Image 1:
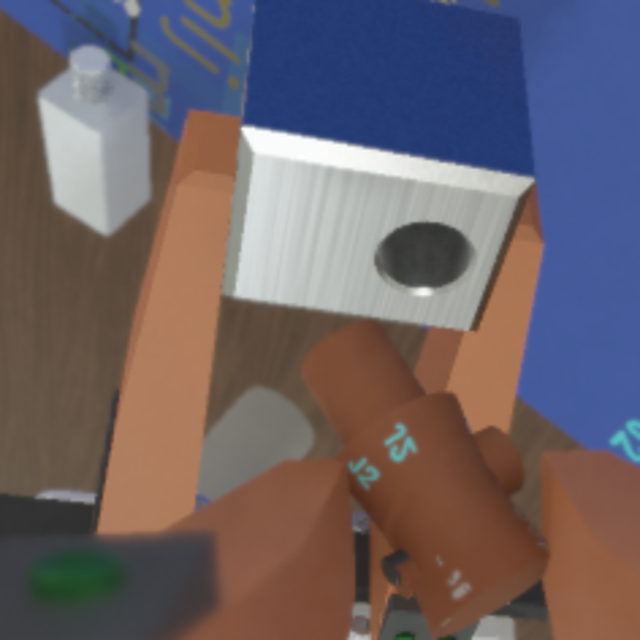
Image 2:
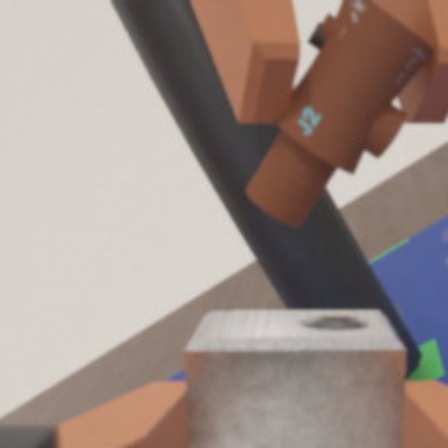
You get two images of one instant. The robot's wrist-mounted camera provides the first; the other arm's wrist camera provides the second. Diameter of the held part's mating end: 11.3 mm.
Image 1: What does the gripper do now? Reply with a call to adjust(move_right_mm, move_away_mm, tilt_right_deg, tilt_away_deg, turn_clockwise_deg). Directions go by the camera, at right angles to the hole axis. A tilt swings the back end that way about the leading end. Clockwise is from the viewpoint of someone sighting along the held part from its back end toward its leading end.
adjust(10.5, 4.6, -31, -17, 0)
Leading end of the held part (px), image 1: (340, 349)
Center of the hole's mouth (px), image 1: (425, 260)
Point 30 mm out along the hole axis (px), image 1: (429, 442)
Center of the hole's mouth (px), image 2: (336, 322)
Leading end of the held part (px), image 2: (272, 208)
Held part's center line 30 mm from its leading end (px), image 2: (373, 48)
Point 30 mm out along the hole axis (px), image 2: (338, 145)
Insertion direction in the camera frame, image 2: [0.01, 0.95, 0.30]
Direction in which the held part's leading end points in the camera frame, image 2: [-0.54, 0.74, 0.40]
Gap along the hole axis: 19.7 mm
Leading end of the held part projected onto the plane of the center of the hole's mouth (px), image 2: (273, 320)
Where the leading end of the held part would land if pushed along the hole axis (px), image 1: (344, 232)
